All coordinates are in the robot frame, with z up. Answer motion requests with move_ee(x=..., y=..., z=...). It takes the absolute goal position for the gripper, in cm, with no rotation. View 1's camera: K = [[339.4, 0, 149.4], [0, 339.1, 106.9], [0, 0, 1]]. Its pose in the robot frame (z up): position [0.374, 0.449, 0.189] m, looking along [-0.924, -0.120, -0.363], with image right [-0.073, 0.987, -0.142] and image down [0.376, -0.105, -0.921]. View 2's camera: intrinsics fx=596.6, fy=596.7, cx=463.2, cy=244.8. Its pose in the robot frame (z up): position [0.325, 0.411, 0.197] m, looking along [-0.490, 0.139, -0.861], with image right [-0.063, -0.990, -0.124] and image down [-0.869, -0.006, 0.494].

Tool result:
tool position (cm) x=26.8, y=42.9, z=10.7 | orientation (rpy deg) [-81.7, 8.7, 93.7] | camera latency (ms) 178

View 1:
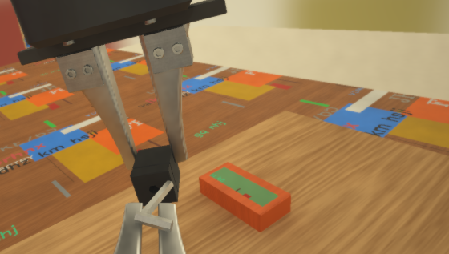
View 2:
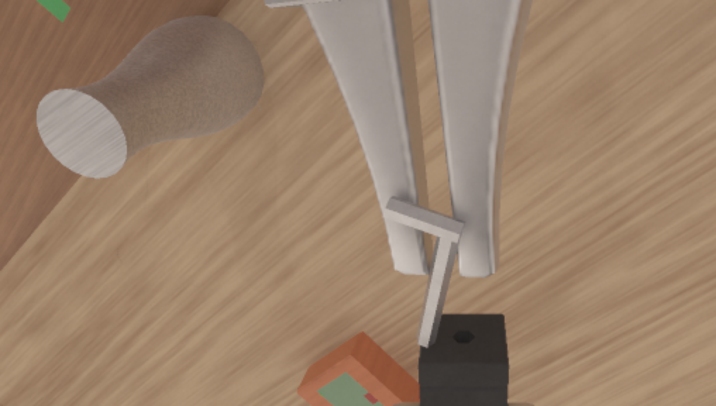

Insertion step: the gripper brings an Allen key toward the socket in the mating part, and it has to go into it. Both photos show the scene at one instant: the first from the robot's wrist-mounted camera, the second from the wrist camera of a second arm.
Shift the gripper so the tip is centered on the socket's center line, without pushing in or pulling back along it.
move_ee(x=26.7, y=42.2, z=10.4)
